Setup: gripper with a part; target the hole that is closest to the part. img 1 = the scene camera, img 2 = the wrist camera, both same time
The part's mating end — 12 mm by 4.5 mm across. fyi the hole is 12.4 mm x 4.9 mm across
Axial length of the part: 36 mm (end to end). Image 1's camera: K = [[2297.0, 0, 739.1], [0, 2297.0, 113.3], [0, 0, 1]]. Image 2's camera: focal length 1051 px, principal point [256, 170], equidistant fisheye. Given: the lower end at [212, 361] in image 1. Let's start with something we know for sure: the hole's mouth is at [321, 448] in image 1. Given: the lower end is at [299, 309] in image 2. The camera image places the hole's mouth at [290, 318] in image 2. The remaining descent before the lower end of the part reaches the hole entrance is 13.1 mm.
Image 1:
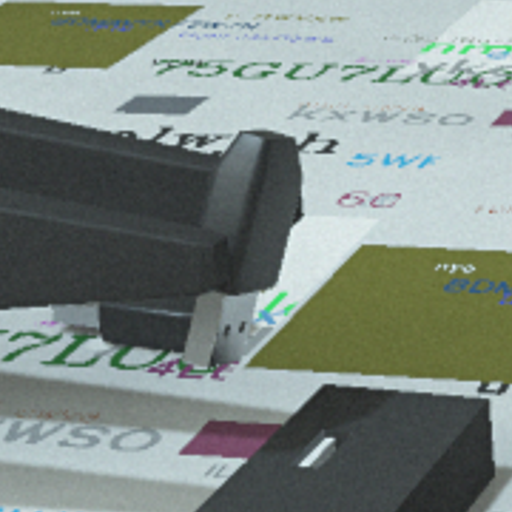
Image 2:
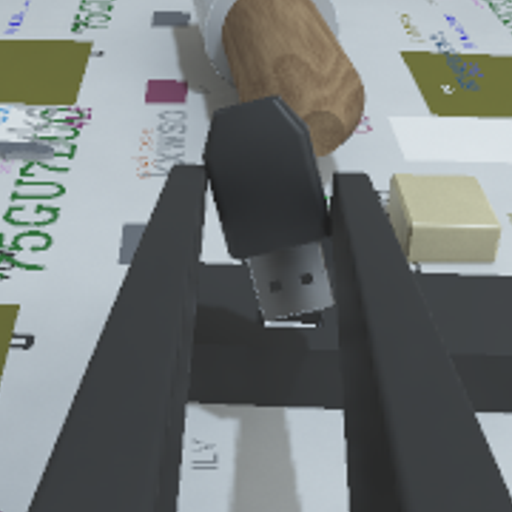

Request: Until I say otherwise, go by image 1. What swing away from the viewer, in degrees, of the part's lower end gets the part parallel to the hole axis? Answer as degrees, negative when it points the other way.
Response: 10
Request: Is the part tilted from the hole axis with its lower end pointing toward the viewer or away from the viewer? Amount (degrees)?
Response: 10° toward
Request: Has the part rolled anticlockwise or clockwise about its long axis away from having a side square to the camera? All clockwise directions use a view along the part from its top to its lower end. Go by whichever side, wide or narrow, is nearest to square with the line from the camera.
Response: clockwise
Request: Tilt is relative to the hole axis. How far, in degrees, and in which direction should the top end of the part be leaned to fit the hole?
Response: 19° to the left
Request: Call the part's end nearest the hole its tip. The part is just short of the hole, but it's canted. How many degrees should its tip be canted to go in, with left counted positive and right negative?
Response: -19°
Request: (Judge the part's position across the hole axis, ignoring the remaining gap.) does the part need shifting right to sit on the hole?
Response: yes
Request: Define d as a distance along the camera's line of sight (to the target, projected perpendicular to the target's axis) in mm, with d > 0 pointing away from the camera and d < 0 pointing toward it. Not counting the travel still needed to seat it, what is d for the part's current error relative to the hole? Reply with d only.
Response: 8
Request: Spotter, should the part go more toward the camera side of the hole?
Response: Yes
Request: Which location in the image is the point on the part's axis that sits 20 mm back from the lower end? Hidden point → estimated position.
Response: [243, 234]
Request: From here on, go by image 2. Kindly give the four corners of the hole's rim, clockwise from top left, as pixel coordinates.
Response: [257, 310], [322, 313], [323, 327], [256, 324]
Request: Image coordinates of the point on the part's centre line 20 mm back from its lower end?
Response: [269, 196]
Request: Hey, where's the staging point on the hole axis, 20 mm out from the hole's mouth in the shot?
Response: [297, 225]
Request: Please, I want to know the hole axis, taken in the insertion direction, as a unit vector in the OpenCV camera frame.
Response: [-0.05, 0.90, 0.44]
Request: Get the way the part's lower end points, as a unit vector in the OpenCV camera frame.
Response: [0.25, 0.94, 0.22]
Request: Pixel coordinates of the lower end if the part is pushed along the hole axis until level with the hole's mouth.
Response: [293, 372]
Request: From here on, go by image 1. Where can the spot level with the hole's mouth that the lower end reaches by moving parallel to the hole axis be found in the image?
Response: [220, 439]
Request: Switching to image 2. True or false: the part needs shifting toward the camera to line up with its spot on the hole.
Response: False
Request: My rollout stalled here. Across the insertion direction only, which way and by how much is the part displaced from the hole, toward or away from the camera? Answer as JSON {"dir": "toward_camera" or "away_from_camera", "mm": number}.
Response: {"dir": "toward_camera", "mm": 17}
